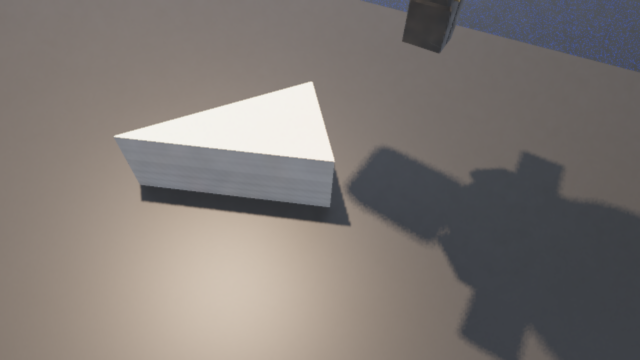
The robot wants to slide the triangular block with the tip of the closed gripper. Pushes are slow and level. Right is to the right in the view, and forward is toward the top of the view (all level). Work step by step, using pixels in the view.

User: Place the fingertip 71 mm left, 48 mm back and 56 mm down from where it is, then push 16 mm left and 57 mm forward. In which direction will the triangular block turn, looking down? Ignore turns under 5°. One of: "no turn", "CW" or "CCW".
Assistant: Center of mass: [259, 148]
Path: [253, 212] to [236, 124]
Looking along the push, its line passes 9 mm left of the center of mass.
Pushing on the left turns it clockwise.
Answer: CW
